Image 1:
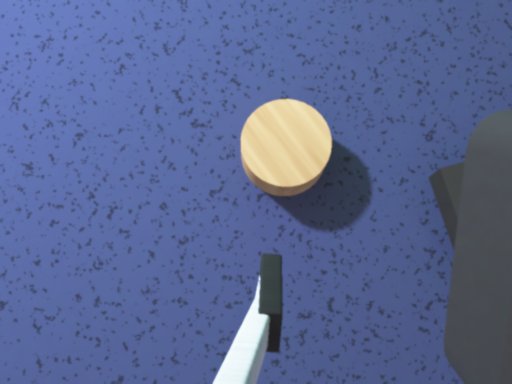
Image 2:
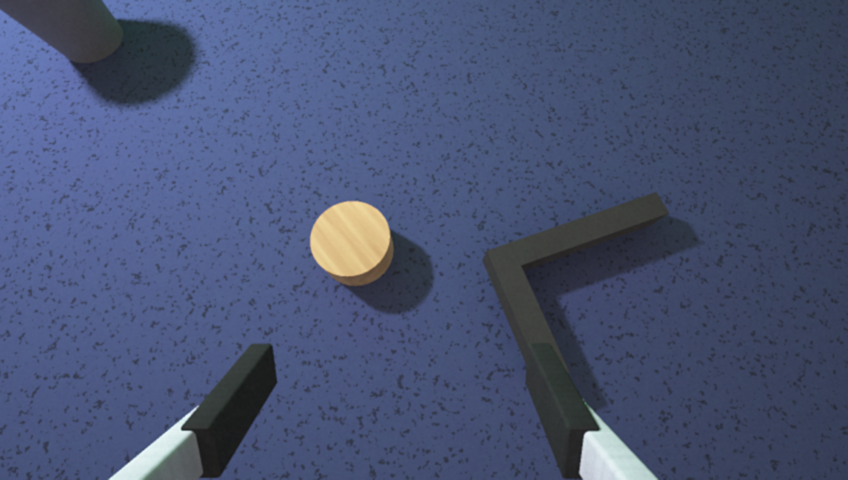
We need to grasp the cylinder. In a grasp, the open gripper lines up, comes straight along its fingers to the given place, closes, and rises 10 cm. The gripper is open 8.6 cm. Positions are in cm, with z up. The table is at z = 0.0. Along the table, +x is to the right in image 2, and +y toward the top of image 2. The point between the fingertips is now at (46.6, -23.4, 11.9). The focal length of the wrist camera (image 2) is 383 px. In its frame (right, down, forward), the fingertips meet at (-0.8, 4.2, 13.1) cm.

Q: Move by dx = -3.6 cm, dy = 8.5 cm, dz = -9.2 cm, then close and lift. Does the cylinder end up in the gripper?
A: Yes.
